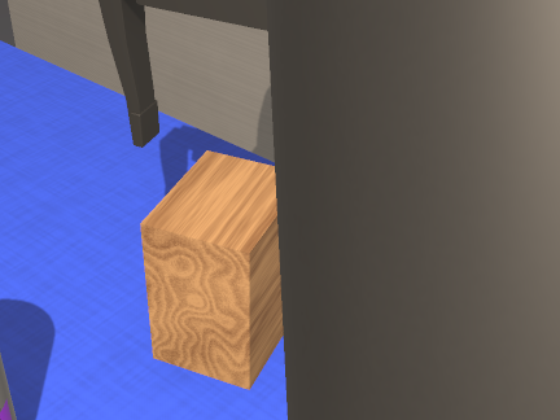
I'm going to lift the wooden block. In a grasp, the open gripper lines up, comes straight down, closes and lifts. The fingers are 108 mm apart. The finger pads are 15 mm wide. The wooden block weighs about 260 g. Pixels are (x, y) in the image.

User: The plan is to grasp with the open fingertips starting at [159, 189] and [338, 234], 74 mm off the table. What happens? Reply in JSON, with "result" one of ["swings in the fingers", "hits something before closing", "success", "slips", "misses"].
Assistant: {"result": "success"}
